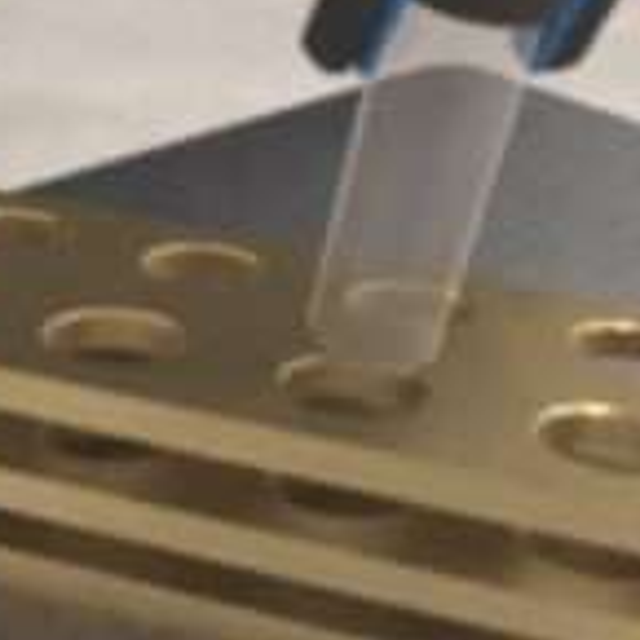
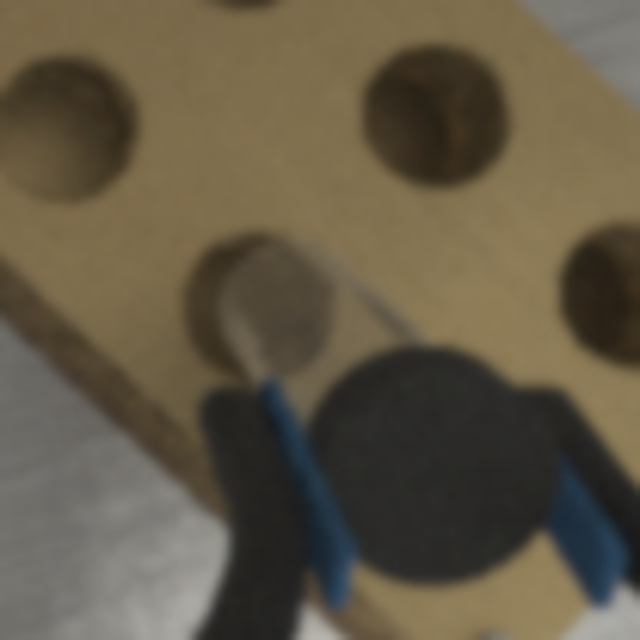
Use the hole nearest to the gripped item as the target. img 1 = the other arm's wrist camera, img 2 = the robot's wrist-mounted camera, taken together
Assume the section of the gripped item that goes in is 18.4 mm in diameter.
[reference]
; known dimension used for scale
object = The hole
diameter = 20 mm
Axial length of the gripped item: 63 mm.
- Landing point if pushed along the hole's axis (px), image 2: (273, 307)
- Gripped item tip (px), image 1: (371, 336)
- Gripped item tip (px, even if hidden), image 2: (288, 304)
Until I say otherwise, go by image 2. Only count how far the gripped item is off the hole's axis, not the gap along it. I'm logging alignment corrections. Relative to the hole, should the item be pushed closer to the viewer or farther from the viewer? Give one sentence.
It should be pushed closer to the viewer.
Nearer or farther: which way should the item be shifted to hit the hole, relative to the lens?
Nearer
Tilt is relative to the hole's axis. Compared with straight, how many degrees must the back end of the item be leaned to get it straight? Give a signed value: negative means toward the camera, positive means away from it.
+6.3°
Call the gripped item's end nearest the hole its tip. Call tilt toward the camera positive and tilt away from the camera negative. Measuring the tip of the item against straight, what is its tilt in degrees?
-6.3°
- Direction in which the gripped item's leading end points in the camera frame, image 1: [-0.18, 0.77, 0.61]
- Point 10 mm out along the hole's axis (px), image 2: (278, 301)
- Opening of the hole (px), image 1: (352, 384)
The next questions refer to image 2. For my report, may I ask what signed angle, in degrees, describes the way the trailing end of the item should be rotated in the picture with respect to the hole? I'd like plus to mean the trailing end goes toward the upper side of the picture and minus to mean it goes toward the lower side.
+17.7°
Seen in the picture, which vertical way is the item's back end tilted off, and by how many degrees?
Down, 17.7°
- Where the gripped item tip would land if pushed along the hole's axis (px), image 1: (366, 383)
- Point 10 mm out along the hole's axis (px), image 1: (359, 318)
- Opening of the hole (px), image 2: (258, 306)
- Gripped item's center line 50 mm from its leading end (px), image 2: (400, 433)
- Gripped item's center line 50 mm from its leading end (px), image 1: (463, 18)
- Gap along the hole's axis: 7.2 mm
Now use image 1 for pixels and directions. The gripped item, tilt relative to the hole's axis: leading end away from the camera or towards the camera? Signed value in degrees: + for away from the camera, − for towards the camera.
17.3
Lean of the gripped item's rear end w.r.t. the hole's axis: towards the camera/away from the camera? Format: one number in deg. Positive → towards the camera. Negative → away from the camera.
17.3
